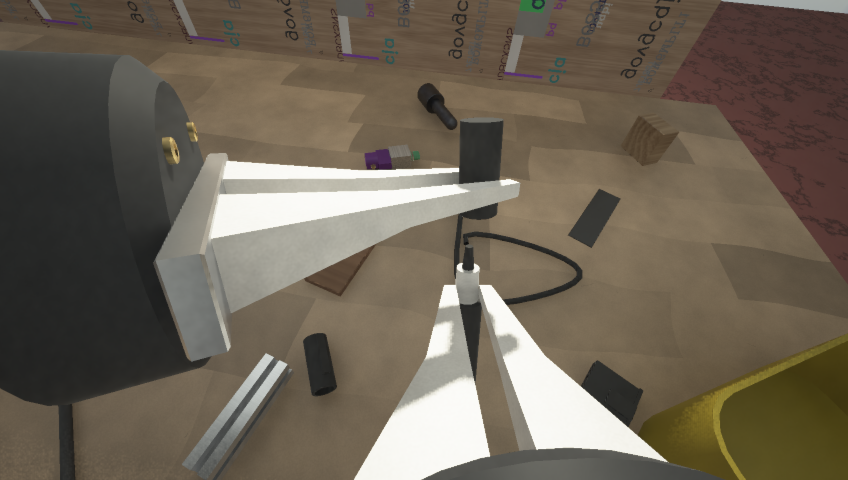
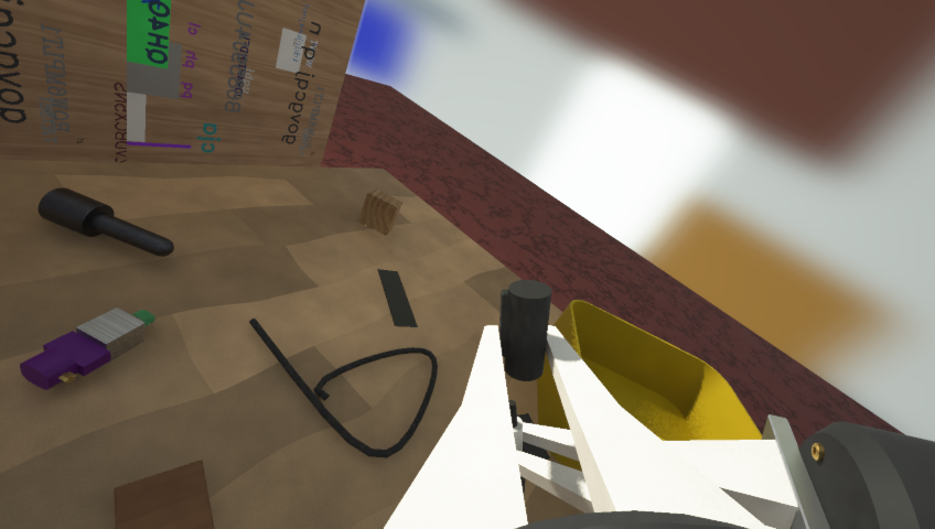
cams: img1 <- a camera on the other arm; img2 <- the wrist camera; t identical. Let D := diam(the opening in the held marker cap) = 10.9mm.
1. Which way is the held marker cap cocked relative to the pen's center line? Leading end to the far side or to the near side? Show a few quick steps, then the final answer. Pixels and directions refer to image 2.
If it were straight, the held marker cap would be seen about 54° from end-on
It's seen about 52° from end-on
Its back end leans 54 - 52 = 2° to the near side, so its leading end points to the far side
Answer: far side
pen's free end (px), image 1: [469, 246]
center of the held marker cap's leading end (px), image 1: [477, 212]
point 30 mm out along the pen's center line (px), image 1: [473, 170]
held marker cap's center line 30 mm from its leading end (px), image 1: [481, 127]
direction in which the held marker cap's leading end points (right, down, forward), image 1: [0.03, 0.90, 0.44]
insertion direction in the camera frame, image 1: [0.00, 0.91, 0.41]
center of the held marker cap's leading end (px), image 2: [523, 368]
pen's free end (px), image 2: [511, 402]
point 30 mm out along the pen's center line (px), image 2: [515, 333]
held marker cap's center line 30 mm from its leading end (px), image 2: [529, 295]
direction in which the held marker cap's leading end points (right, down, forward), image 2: [-0.01, 0.92, 0.39]
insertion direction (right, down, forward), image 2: [0.00, 0.94, 0.35]
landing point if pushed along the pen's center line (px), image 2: [521, 402]
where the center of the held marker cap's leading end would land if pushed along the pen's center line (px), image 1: [475, 249]
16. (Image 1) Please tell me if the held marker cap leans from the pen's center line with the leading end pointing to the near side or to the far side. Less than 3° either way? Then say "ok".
ok
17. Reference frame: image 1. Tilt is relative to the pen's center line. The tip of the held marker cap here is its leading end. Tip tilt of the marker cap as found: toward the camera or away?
As found, the tip is tilted 2° away from the camera.
